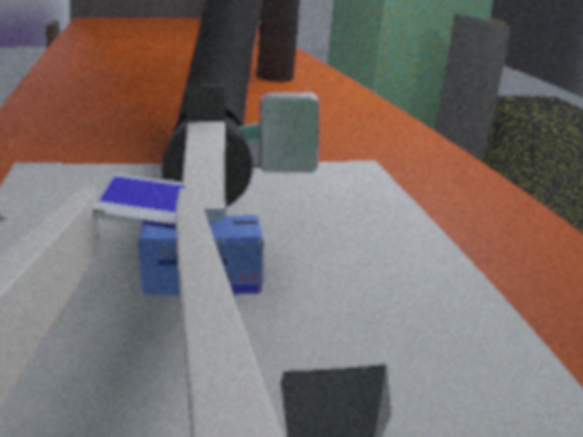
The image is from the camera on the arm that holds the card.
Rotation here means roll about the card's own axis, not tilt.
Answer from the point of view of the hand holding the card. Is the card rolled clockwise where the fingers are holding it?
Yes
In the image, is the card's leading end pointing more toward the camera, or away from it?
Away
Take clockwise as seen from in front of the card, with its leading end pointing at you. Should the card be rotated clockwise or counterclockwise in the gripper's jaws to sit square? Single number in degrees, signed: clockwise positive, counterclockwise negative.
9
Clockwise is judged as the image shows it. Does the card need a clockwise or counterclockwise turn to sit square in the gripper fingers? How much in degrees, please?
Counterclockwise, 9°
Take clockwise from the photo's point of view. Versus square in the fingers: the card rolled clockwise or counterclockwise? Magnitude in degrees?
Clockwise, 9°
